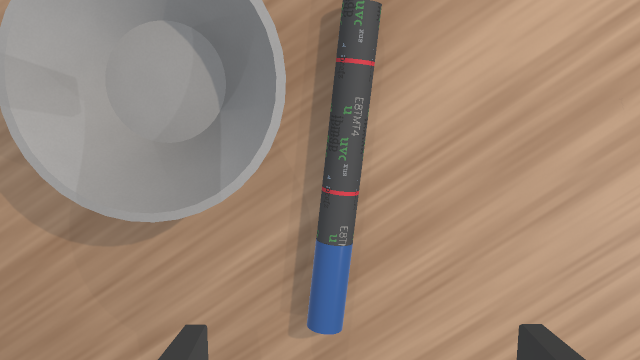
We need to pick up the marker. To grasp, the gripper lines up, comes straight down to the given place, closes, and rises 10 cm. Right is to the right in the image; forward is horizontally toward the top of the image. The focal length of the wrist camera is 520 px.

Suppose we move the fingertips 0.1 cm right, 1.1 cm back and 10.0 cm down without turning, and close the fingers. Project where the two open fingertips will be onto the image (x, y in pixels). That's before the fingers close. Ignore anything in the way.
(260, 252) and (424, 252)

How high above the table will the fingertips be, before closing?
2.3 cm

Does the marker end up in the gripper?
No

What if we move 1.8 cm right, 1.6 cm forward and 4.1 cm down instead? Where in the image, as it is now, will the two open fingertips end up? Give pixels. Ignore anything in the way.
(296, 223) and (528, 223)

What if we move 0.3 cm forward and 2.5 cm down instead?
(227, 288) and (482, 288)

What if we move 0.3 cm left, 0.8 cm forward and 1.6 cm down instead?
(209, 280) and (485, 280)

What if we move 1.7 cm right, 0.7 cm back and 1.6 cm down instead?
(290, 340) and (560, 339)

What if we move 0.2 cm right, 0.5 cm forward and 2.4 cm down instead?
(234, 282) and (491, 281)
